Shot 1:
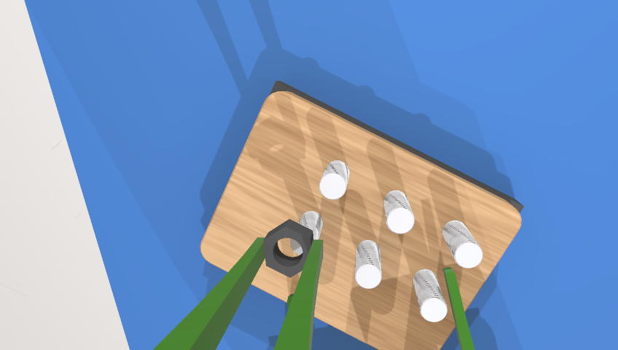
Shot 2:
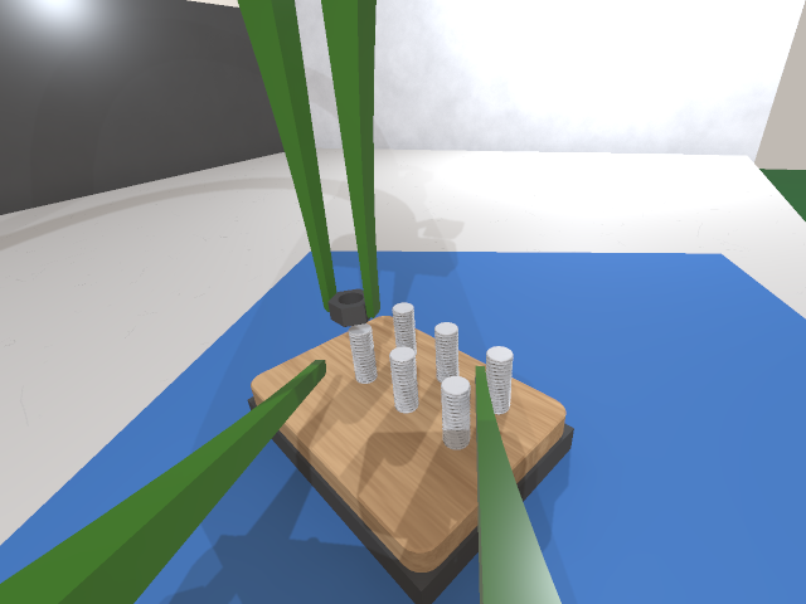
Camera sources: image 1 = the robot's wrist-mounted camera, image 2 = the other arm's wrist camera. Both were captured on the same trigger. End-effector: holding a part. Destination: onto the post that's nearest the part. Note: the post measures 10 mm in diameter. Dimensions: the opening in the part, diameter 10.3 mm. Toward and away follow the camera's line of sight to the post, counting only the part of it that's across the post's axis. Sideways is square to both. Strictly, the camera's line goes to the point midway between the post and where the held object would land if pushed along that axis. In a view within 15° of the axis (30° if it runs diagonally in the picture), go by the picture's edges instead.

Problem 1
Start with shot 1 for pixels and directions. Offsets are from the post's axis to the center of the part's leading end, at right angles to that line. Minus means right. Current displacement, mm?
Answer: 3.8 mm

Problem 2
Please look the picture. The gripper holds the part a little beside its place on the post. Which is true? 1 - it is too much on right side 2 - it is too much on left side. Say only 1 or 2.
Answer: 2
